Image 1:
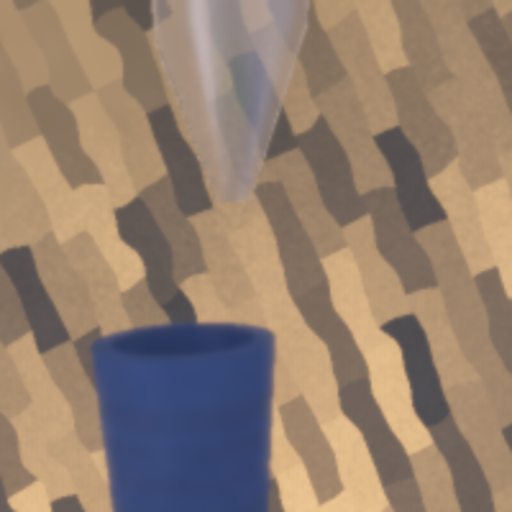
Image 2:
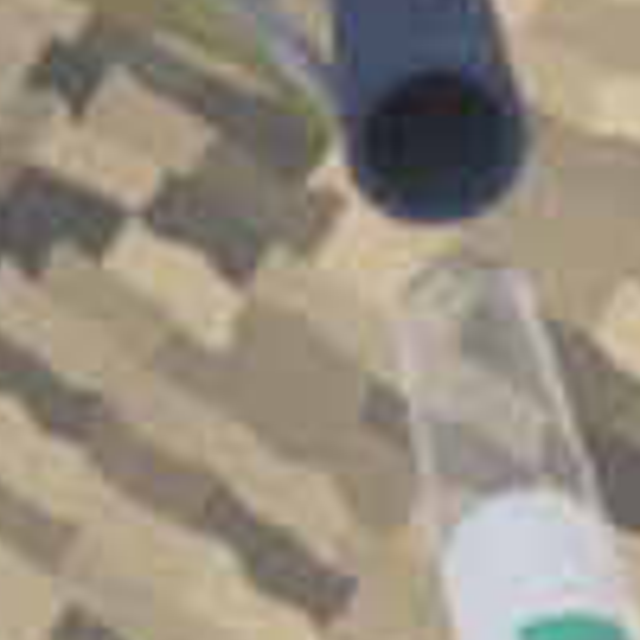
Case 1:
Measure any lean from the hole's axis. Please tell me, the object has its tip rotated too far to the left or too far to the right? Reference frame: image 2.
Too far to the left.
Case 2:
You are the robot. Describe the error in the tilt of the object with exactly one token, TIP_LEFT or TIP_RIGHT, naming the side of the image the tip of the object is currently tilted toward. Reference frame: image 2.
TIP_LEFT
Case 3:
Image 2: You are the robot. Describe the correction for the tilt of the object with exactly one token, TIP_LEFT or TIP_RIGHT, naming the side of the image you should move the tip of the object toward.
TIP_RIGHT
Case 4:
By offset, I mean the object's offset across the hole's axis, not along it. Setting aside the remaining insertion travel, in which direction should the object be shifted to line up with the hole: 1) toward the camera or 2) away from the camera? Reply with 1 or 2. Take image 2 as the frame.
1
